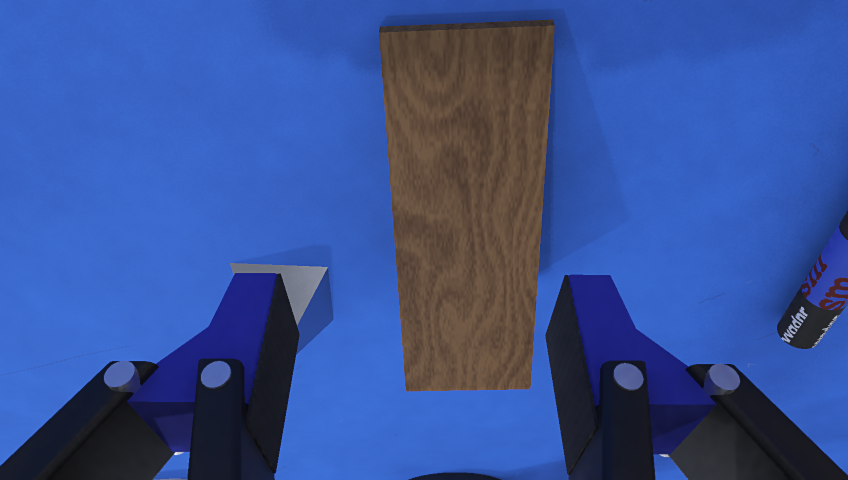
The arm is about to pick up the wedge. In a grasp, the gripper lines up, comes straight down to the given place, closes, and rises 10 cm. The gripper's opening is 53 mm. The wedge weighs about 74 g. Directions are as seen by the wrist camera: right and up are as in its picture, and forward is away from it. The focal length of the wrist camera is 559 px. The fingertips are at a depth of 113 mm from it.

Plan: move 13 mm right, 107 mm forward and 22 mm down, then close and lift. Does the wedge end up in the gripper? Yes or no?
Yes

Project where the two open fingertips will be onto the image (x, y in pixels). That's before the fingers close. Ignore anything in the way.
(390, 329) and (524, 329)
